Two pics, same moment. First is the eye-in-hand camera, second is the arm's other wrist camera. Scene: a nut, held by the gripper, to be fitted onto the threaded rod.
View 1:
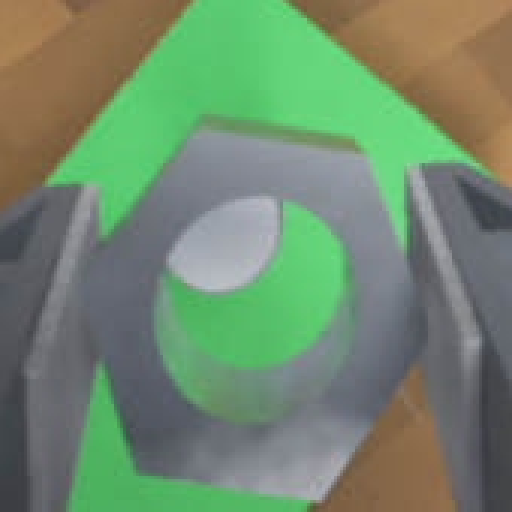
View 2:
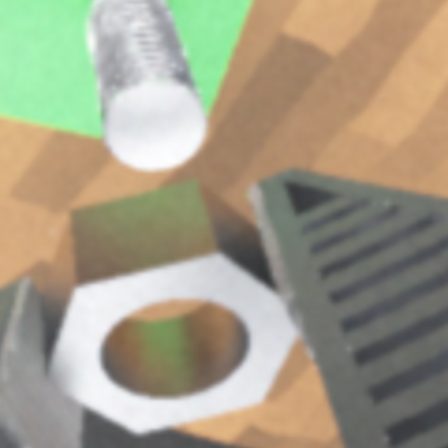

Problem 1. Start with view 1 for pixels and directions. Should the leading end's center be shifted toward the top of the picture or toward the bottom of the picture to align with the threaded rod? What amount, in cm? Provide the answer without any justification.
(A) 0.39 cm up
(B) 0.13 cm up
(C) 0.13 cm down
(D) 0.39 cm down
C
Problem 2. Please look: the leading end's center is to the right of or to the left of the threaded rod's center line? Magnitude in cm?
Right, 0.42 cm
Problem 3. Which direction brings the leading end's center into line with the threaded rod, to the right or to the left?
Left
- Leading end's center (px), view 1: (255, 267)
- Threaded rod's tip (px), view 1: (218, 223)
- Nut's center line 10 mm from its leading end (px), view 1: (255, 295)
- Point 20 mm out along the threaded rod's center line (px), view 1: (213, 262)
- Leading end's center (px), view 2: (158, 272)
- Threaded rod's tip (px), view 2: (155, 128)
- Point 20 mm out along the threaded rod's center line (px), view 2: (175, 211)
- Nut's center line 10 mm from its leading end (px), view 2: (170, 329)
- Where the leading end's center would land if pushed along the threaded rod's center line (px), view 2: (132, 144)
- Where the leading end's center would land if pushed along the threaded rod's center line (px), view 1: (253, 211)
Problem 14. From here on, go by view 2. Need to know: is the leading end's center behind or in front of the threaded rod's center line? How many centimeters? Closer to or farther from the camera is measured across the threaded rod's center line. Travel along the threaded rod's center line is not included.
Behind, 0.21 cm
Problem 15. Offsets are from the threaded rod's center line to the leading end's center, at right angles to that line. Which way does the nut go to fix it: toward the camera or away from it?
Toward the camera, 2.1 mm.
